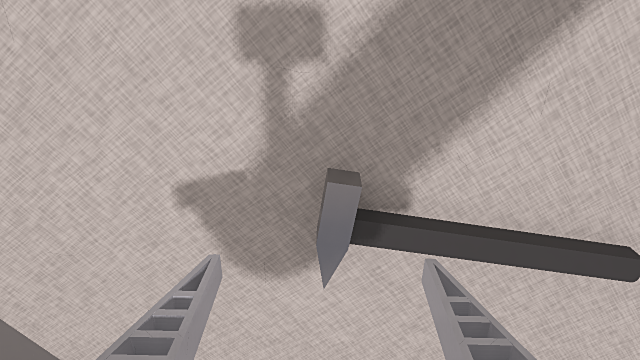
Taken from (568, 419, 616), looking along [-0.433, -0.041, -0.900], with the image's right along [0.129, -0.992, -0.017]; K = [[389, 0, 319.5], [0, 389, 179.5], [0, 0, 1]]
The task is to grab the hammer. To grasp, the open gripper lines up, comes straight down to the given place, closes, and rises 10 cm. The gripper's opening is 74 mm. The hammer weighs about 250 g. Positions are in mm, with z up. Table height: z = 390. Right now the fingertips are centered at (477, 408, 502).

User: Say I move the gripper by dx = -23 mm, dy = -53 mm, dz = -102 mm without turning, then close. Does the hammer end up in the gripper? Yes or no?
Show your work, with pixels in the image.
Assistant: Open fingertips: (343, 202) and (461, 204)
Their height above the table: 10 mm
Way in: a finger hits the hammer at (337, 218).
Answer: No

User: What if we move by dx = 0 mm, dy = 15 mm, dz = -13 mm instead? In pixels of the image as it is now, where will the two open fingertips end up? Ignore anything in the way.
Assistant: (191, 241) and (378, 244)

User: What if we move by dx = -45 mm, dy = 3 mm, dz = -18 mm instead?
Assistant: (221, 318) and (382, 322)

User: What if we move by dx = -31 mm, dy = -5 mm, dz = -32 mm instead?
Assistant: (246, 276) and (402, 279)

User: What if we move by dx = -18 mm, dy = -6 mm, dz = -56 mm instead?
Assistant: (257, 226) and (401, 229)

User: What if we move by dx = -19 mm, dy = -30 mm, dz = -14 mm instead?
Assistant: (299, 288) and (473, 292)

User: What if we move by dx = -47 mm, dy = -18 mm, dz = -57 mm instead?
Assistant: (277, 272) and (410, 275)

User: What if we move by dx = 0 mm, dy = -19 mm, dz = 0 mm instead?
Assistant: (273, 271) and (474, 276)

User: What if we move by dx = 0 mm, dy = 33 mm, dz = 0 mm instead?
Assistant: (131, 255) and (334, 259)
